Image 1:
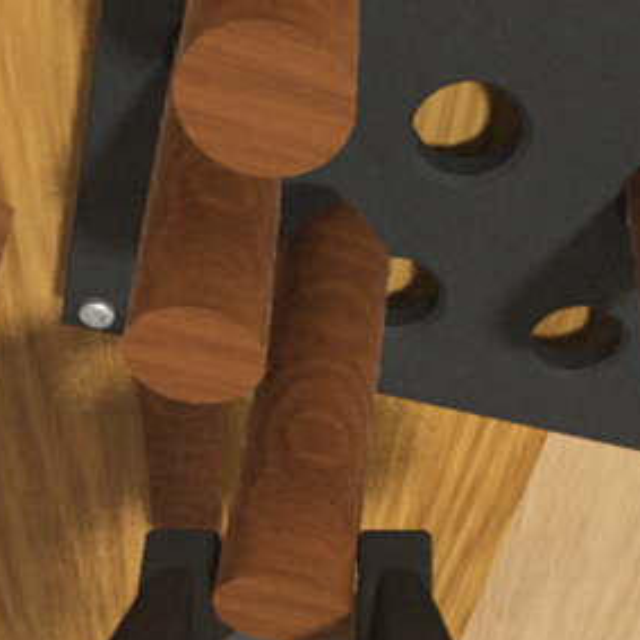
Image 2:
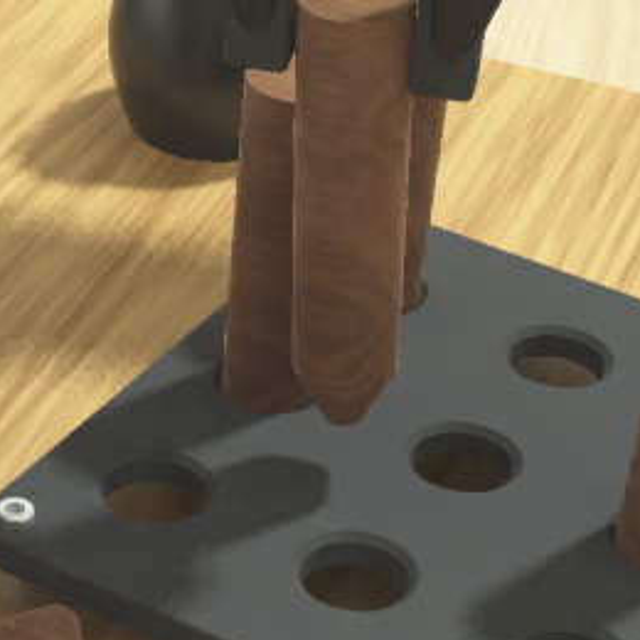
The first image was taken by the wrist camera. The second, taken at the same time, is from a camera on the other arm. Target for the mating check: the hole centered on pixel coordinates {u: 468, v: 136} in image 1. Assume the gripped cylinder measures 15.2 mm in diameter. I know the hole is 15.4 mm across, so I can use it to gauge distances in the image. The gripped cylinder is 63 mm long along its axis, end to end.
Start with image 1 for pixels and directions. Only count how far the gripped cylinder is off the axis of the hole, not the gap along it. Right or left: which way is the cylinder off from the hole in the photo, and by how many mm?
Left, 17.6 mm
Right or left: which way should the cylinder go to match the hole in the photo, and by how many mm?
Right, 17.6 mm
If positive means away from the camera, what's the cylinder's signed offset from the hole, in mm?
+7.0 mm
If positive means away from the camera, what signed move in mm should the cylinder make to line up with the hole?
-7.0 mm
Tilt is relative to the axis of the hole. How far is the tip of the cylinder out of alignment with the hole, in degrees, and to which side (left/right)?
4 degrees, right
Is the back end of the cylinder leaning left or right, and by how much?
Left, 4°
